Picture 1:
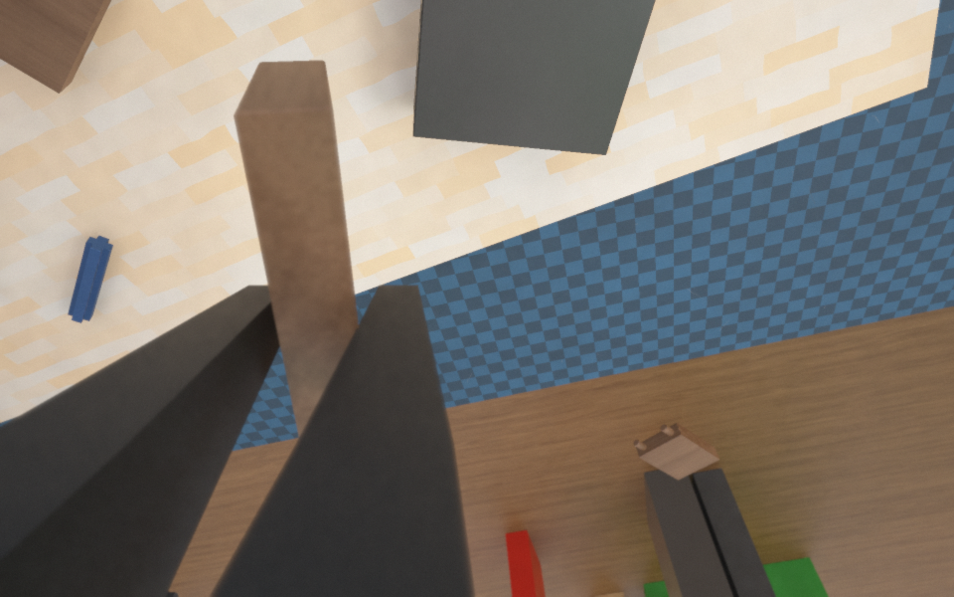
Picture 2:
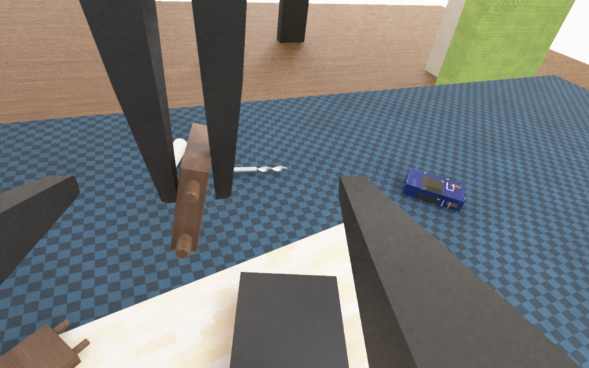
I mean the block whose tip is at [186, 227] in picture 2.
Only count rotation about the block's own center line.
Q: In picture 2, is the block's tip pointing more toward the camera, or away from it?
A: Toward
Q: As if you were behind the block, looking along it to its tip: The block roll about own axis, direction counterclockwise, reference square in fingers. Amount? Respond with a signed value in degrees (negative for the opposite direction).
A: 14
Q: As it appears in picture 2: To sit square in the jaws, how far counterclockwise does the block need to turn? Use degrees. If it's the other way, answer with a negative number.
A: 14
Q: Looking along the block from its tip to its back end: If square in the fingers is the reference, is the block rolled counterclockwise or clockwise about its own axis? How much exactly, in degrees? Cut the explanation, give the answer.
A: Clockwise, 14°
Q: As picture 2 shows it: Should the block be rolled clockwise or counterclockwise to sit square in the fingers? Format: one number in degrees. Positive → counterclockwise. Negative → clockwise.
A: 14
